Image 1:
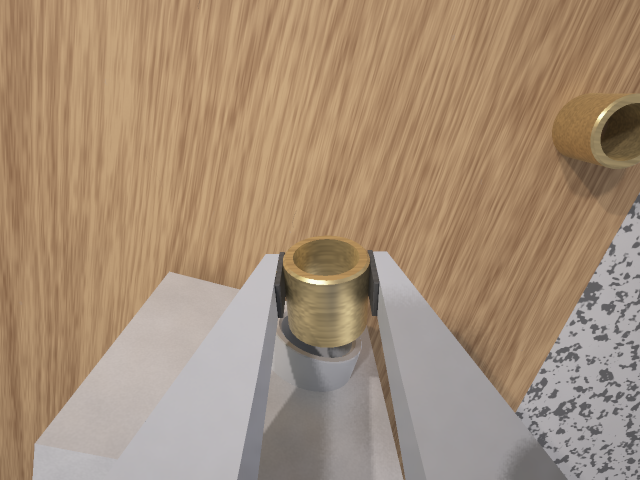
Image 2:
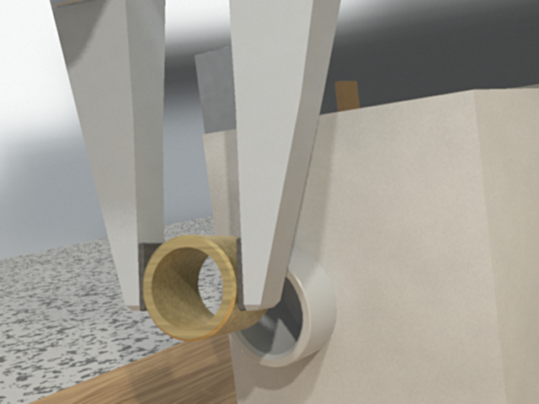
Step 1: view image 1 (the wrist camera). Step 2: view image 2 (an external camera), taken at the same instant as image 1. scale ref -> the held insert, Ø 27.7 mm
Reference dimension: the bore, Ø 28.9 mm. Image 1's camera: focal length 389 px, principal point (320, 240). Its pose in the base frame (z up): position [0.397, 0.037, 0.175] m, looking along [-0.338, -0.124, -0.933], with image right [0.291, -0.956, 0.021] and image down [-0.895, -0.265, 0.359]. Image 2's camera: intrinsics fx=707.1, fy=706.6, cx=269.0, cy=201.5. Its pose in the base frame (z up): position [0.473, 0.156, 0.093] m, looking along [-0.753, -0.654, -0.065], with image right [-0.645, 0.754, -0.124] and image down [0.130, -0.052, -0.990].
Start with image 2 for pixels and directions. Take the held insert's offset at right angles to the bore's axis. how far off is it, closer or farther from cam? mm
closer, 4 mm

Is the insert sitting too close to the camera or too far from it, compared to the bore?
Too close
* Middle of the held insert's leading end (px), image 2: (230, 283)
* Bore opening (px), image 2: (263, 310)
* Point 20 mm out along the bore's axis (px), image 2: (217, 327)
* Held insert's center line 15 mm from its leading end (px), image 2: (206, 285)
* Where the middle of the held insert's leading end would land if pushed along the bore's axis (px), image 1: (316, 348)
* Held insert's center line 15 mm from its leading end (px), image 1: (326, 284)
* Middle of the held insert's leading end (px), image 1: (327, 318)
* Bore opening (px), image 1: (317, 330)
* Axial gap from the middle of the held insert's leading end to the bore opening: 13 mm
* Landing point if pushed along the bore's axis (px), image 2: (260, 274)

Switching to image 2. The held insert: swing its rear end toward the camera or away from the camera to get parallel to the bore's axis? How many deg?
Away, 20.5°

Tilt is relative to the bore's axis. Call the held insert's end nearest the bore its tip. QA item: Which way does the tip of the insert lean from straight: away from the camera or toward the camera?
The tip leans 20.5° away from the camera.
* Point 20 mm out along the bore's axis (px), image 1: (333, 286)

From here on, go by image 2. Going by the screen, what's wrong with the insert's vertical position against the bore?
It's high

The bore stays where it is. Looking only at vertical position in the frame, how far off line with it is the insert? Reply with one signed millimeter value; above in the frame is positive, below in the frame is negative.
+11 mm

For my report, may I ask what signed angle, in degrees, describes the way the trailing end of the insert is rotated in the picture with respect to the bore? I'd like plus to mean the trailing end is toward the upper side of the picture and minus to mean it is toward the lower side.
+4.3°

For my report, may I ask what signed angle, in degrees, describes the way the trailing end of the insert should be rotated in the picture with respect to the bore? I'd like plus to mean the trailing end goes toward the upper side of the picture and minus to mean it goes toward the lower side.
-4.3°
